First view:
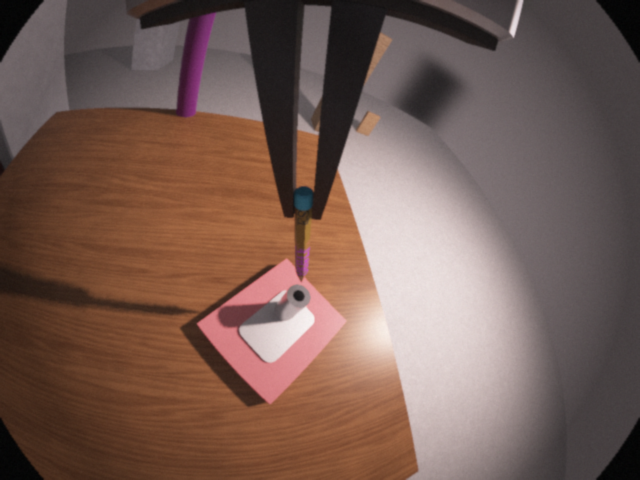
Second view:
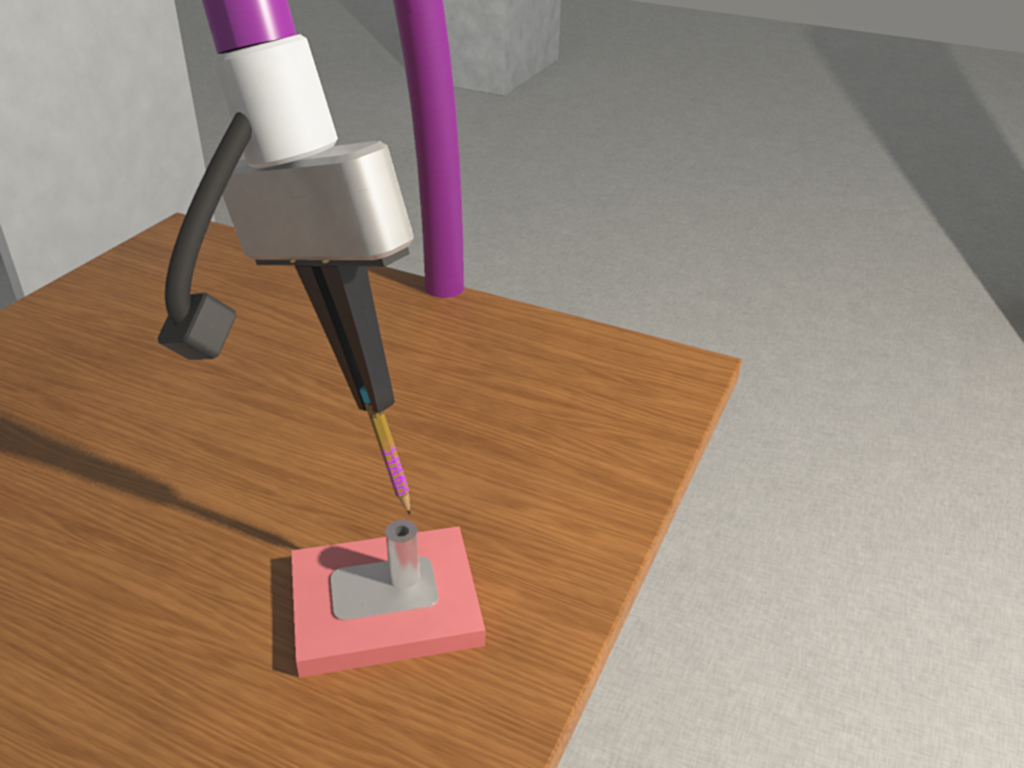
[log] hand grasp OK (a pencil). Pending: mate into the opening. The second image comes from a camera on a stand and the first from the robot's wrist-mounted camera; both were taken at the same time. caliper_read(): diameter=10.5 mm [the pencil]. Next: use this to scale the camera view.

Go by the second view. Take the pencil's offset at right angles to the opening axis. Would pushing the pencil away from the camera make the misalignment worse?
Yes

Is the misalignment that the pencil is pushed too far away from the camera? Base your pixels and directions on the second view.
Yes

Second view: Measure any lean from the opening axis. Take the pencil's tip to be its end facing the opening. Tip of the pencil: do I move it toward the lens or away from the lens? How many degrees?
Away from the lens, 14°

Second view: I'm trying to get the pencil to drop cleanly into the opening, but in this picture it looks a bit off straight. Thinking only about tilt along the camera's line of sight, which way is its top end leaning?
Away from the camera

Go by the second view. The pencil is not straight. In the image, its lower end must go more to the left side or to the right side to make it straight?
left

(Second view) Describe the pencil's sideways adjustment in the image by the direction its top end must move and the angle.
Right, 13°

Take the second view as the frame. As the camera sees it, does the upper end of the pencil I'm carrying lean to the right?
No

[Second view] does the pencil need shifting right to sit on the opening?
no
